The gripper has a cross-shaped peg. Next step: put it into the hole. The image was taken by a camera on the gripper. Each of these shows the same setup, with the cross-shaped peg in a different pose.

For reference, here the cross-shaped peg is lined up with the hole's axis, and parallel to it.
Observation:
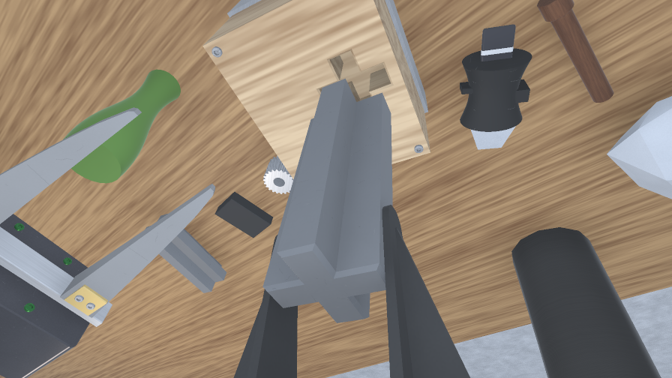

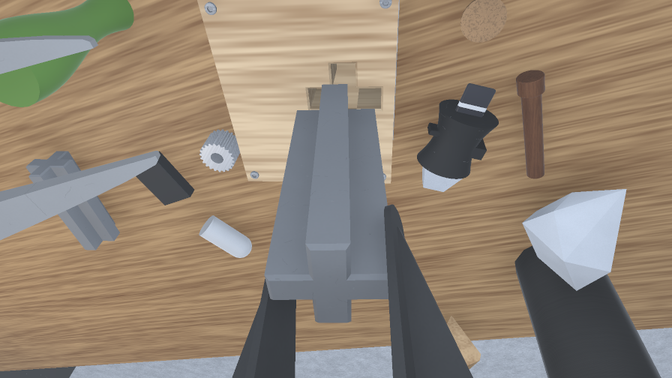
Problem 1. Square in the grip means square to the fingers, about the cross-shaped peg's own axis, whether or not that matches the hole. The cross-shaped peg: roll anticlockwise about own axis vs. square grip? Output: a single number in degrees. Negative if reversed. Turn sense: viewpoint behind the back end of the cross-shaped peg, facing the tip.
-23
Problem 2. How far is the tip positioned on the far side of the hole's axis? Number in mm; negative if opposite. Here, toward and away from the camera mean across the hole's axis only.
2
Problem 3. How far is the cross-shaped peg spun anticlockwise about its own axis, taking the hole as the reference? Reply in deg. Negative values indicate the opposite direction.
-2
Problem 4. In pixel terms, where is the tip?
(336, 119)
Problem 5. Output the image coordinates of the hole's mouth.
(344, 99)

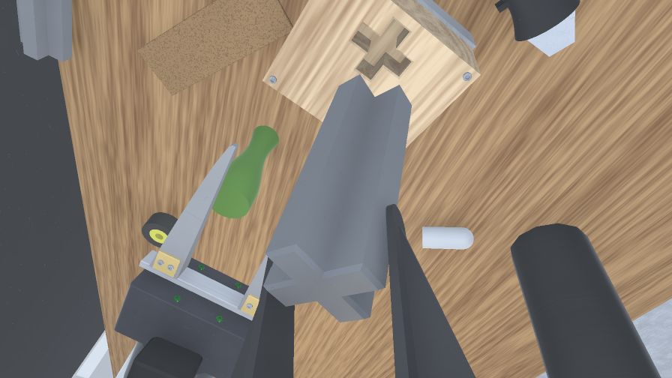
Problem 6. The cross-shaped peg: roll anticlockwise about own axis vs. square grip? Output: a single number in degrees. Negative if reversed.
10
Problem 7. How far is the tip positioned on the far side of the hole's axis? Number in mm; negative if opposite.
4
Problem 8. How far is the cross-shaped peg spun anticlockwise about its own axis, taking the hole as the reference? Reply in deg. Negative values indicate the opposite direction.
-21
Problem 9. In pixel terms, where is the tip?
(371, 110)
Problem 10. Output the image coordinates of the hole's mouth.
(381, 51)
